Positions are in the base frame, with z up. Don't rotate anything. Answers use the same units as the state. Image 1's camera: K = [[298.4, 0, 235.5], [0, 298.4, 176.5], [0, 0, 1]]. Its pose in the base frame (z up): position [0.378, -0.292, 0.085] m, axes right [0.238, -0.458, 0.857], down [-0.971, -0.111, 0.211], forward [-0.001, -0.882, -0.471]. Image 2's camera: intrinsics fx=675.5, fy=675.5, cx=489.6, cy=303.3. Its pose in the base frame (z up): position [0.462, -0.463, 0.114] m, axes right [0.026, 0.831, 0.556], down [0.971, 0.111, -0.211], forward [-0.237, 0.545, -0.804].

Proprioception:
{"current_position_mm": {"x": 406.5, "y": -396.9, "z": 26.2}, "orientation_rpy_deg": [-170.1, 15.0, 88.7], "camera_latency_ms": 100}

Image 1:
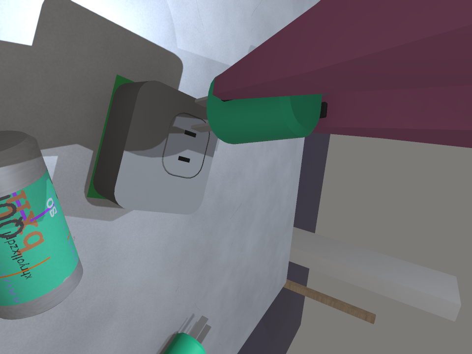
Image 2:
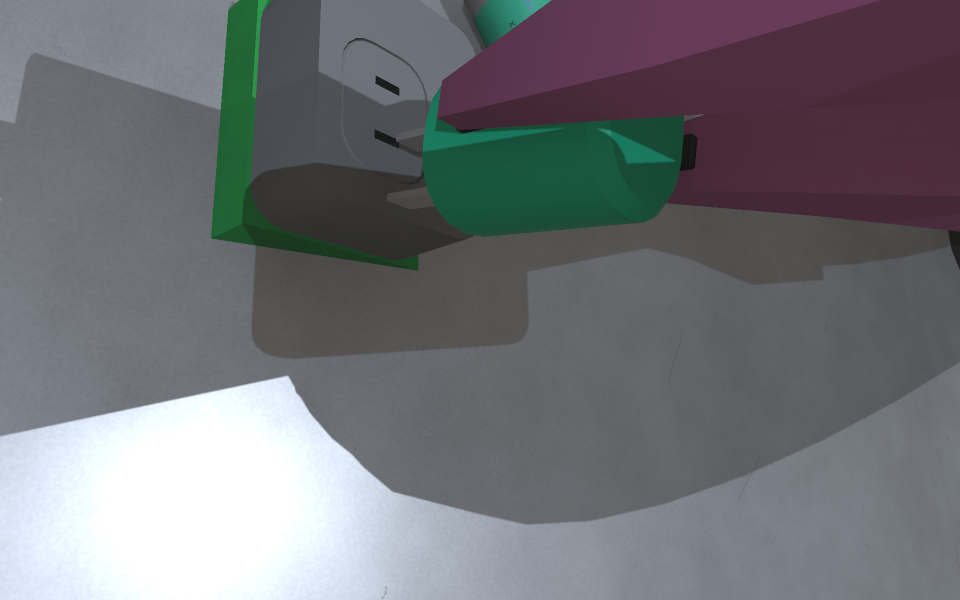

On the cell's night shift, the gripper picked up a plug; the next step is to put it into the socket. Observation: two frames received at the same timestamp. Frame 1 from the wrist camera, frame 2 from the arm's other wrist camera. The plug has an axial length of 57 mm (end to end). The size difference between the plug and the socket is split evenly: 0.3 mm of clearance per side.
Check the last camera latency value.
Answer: 100 ms
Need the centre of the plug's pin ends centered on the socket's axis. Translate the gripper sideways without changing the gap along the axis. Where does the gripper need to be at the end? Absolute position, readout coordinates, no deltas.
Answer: {"x": 391.6, "y": -398.0, "z": 26.5}
